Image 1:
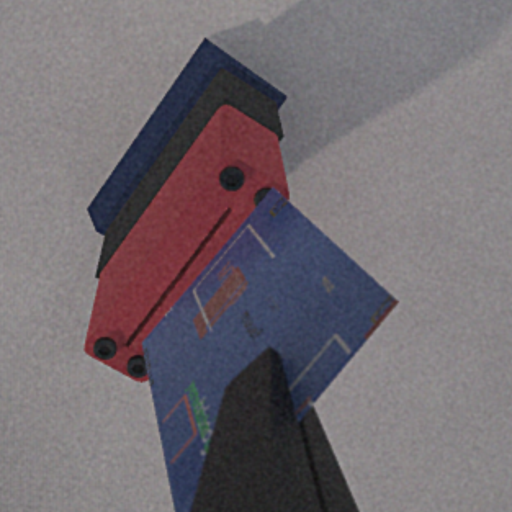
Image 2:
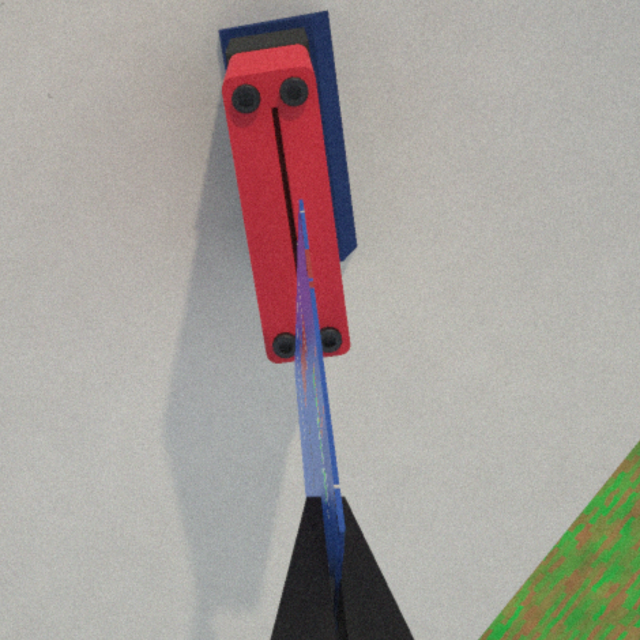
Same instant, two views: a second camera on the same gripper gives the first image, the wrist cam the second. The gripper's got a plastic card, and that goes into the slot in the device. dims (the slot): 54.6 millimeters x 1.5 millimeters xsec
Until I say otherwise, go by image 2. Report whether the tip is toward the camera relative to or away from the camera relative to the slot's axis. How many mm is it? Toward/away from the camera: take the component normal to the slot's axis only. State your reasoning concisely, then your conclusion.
Image 2: tip at (298,292), slot at (290,214)
Image 1: tip at (208,265), slot at (176,280)
Let g be the gap along the axis, d the offset away from image 2's camera, and s the offset to the right in image 2
s ≈ 0.6 mm
In image 2 it looks 18.8 mm out along the axis: 0.32 g + 0.95 d = 18.8
In image 1 it looks -4.3 mm out along the axis: 0.53 g - 0.7 d - 0.47 s = -4.3
Solving: g = 12.8 mm, d = 15.5 mm
Final answer: 15.5 mm away
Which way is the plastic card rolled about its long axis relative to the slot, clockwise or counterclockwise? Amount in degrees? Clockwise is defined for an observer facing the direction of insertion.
8° clockwise
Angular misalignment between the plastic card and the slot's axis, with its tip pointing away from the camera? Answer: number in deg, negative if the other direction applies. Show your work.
If it were straight, the plastic card would be seen about 24° from end-on
It's seen about 40° from end-on
Its rear end leans 40 - 24 = 16° away from the camera, so its tip points toward the camera
Final answer: -16
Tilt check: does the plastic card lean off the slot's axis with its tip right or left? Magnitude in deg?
1° left
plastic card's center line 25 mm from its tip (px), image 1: (225,298)
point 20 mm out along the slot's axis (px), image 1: (174,321)
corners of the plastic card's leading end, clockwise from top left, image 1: (269,190), (272,192), (147,340), (144,338)
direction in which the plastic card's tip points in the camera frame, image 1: [-0.15, -0.11, 0.98]
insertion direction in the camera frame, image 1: [0.01, -0.34, 0.94]
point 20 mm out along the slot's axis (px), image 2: (292,242)
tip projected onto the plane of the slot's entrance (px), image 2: (296,271)
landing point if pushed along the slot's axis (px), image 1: (208,241)
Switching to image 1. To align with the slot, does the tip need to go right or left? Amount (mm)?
8.6 mm left
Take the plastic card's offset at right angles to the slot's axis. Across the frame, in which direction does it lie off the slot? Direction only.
right
